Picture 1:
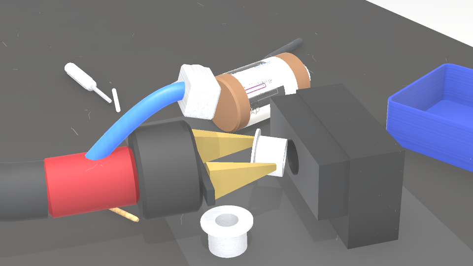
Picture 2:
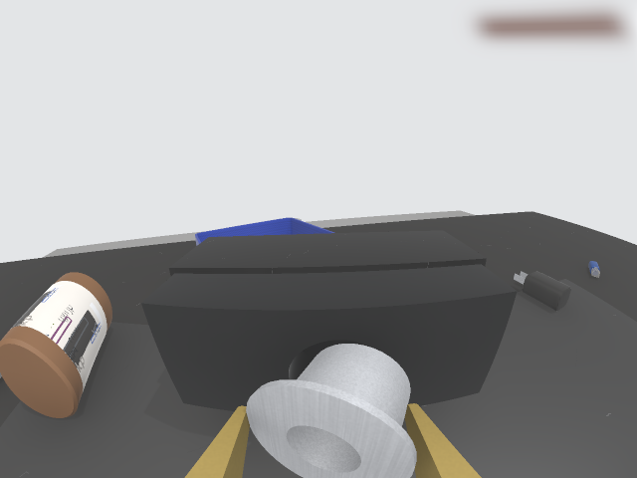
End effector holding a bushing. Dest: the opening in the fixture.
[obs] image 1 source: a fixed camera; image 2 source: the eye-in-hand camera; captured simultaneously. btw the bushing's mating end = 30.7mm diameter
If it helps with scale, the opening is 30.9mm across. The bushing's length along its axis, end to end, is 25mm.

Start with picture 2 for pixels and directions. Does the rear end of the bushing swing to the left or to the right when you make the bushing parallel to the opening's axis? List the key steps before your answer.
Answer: Leading end at (357, 386)
20 mm back along its center line: (330, 436)
If it were straight, that would be at (366, 444)
The difference has a component of 35.1 px to the left
At about 4.27 px/mm, that's 35.1 / 4.27 = 8.2 mm
Its rear end leans asin(8.2 / 20) = 24° that way, so its leading end points to the right
Answer: Right
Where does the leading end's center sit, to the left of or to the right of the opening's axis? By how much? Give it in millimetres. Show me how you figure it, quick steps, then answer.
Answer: Leading end at (357, 386), opening at (336, 376)
Gap along the axis ≈ 8.5 mm
Pushed straight in, it lands at (354, 366)
Its miss has a component of 19.2 px to the right
Scale that way ≈ 3.16 px/mm
Offset = 19.2 / 3.16 = 6.1 mm
Answer: Right, 6.1 mm
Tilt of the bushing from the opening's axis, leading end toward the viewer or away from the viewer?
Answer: Away
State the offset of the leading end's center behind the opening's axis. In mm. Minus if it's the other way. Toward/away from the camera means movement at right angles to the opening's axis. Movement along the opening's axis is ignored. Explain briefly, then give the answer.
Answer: Picture 2: leading end at (357, 386), opening at (336, 376)
Picture 1: leading end at (284, 158), opening at (292, 157)
Let g be the gap along the axis, d the offset away from picture 2's camera, and s the offset to the right in picture 2
s ≈ 6.1 mm
In picture 2 it looks 3.7 mm out along the axis: 0.73 g + 0.69 d - 0.03 s = 3.7
In picture 1 it looks -0.4 mm across the axis (down is positive): 0.9 d + 0.43 s = -0.4
Solving: g = 8.5 mm, d = -3.4 mm
Answer: -3.4
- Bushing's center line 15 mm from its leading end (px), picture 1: (266, 155)
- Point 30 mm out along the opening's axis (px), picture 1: (257, 162)
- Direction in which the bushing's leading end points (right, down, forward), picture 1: [0.98, 0.13, -0.12]
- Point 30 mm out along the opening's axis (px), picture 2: (342, 457)
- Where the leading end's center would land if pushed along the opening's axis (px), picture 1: (294, 156)
